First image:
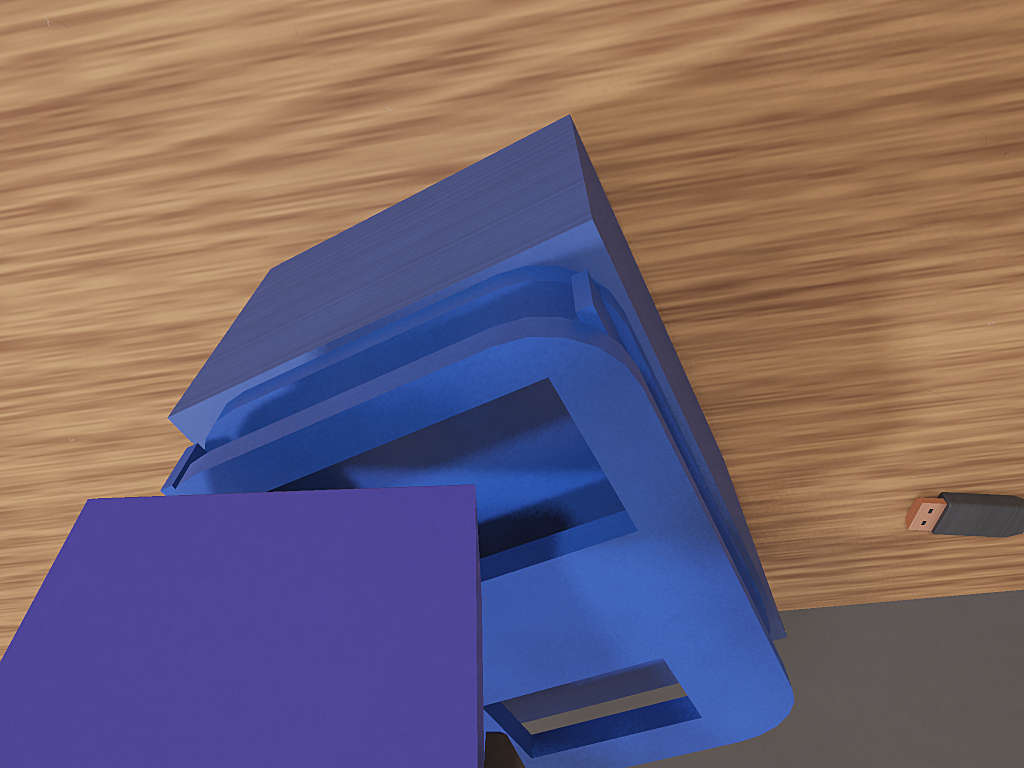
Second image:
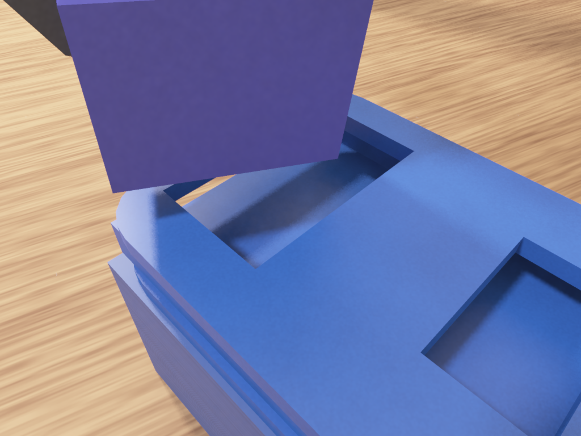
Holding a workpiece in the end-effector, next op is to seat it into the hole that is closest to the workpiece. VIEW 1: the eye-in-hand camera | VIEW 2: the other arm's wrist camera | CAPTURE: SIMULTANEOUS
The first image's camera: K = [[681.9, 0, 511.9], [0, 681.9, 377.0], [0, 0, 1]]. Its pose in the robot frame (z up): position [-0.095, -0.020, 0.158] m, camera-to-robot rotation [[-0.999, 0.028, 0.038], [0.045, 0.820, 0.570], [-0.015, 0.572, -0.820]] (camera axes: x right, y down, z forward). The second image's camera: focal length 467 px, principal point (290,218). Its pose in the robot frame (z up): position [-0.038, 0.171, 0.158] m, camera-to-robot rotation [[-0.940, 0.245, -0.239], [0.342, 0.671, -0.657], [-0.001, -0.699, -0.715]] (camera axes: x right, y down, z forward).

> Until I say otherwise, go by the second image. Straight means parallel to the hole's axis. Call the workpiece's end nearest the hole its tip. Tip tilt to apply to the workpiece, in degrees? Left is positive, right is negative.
-5°

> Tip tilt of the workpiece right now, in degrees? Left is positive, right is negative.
+5°

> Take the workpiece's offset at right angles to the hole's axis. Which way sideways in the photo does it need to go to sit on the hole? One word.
right

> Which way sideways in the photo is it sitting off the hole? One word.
left

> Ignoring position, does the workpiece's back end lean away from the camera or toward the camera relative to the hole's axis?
Toward

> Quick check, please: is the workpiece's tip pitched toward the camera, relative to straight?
No

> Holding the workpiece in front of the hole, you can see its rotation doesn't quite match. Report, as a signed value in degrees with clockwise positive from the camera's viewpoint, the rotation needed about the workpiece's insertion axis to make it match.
-27 degrees

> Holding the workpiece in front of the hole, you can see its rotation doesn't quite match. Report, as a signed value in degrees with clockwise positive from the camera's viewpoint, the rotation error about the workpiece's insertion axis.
+27 degrees
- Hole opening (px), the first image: (434,519)
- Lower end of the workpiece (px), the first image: (305,550)
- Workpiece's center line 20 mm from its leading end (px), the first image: (279,668)
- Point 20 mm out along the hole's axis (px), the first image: (421,612)
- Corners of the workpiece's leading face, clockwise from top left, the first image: (96,498), (471,484), (477,593), (163,606)
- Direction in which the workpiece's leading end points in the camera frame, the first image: [-0.05, -0.65, 0.76]
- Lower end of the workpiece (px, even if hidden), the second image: (219,136)
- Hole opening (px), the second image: (294,169)
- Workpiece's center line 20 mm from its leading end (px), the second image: (217,71)
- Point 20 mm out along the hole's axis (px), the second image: (294,110)
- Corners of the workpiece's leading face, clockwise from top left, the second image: (107,114), (299,92), (334,159), (116,192)
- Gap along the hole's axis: 12 mm
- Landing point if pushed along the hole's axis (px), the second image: (224,171)
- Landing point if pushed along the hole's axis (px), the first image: (323,496)

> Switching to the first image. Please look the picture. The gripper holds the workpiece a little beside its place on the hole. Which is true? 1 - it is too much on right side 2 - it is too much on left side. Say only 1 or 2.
2

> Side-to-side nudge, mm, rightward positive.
20 mm
